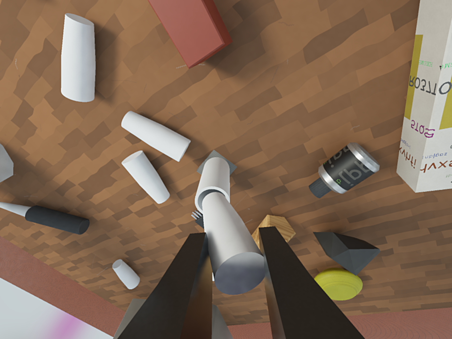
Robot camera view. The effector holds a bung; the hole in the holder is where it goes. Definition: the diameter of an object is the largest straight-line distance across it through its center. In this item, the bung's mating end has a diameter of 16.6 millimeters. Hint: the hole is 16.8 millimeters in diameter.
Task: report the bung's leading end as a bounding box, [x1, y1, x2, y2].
[202, 192, 226, 213]

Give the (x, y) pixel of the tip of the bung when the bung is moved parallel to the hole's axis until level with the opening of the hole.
x=215, y=193

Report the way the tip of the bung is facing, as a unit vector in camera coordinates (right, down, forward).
[-0.25, -0.36, 0.90]

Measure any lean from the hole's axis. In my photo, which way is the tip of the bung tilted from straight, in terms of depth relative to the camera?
Away from the camera

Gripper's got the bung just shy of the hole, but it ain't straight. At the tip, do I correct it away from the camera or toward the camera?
Toward

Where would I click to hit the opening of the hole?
x=212, y=201

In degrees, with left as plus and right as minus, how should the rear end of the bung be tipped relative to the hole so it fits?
+15°

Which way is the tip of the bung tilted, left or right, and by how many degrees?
Left, 15 degrees

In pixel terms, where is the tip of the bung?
x=214, y=203

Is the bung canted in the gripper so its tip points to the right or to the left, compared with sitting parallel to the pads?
Left

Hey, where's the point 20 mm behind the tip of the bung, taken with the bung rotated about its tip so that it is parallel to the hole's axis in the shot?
x=211, y=229

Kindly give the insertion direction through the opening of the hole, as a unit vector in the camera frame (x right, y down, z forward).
[0.01, -0.40, 0.92]

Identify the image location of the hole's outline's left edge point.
x=197, y=200

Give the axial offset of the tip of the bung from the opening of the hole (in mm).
9.9

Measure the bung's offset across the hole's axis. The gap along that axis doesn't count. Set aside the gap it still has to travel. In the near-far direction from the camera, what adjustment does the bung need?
Move it farther from the camera.

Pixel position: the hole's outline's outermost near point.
x=213, y=189

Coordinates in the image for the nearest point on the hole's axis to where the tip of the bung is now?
x=210, y=212

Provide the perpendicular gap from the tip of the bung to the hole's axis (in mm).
6.0
